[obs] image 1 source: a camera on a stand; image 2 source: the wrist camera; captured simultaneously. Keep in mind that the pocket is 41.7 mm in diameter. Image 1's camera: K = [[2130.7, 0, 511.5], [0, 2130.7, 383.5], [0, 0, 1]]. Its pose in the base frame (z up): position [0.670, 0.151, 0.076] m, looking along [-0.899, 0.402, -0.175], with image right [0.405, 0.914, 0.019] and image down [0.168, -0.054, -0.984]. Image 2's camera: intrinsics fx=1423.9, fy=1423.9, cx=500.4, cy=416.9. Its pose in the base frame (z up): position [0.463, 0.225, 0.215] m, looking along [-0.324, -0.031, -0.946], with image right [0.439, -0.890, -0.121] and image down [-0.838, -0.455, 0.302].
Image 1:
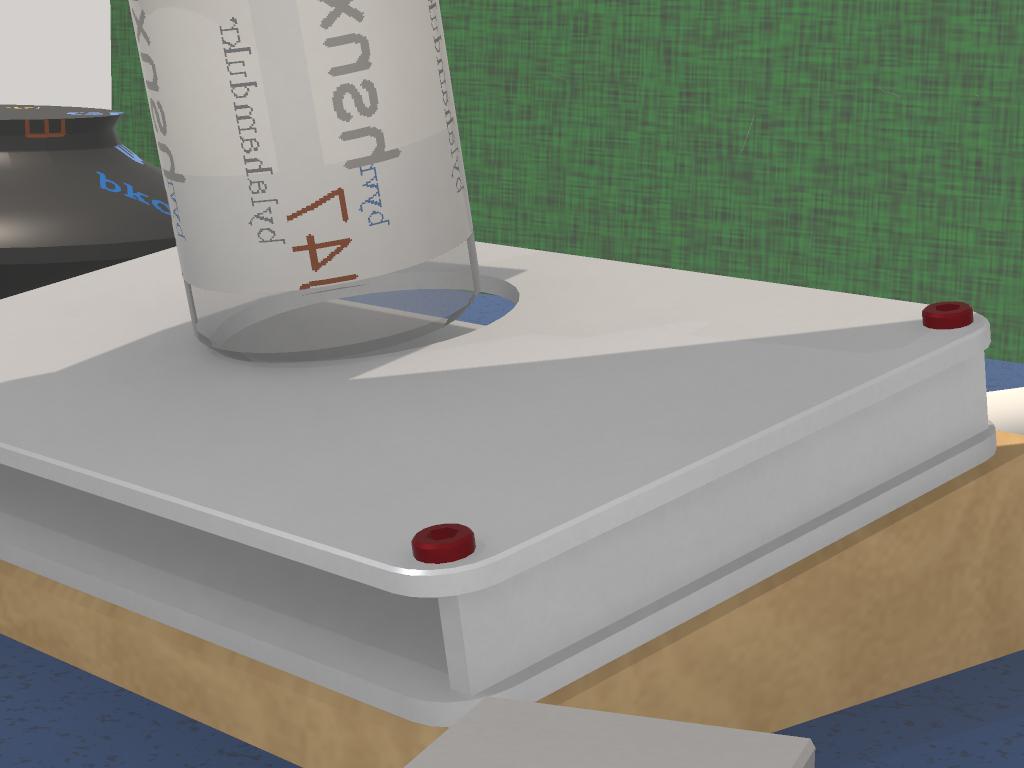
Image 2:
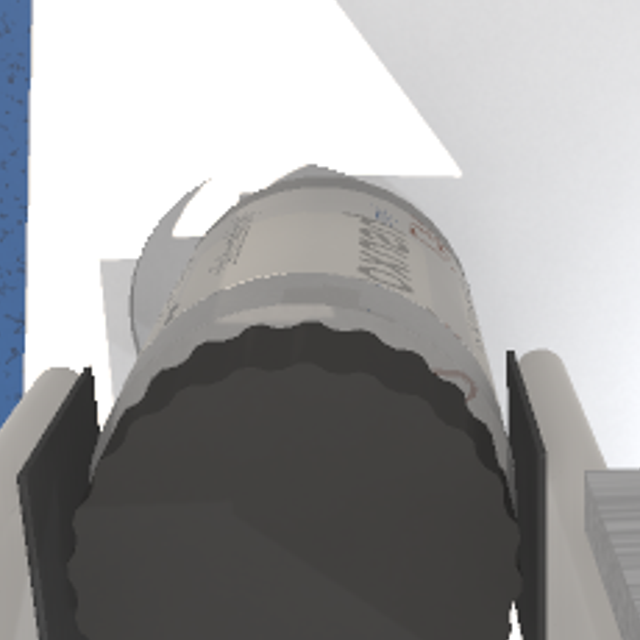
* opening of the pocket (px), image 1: (367, 313)
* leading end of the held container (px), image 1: (340, 320)
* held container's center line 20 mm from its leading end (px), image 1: (315, 175)
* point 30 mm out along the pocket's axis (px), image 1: (335, 95)
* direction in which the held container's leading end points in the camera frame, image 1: [0.14, 0.94, 0.30]
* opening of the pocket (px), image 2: (288, 317)
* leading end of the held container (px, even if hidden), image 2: (326, 318)
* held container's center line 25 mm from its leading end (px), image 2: (320, 376)
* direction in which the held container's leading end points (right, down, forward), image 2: [-0.09, -0.34, 0.94]
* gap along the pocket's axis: 0.05 cm
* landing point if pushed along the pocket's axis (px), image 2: (326, 317)
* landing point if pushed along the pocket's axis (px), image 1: (340, 324)
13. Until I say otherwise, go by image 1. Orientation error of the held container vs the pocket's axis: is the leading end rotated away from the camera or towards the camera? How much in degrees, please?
0°
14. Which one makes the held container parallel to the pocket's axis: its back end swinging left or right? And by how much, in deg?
1° right
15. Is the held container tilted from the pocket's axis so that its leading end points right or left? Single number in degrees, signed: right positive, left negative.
1
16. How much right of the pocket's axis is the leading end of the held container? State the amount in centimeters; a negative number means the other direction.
-0.37
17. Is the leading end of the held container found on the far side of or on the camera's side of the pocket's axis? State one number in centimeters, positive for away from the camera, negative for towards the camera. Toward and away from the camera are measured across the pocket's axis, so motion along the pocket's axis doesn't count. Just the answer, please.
-0.35
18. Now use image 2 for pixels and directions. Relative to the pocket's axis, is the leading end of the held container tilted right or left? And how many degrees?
1° left
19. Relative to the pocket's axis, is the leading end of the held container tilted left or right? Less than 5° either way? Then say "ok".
ok
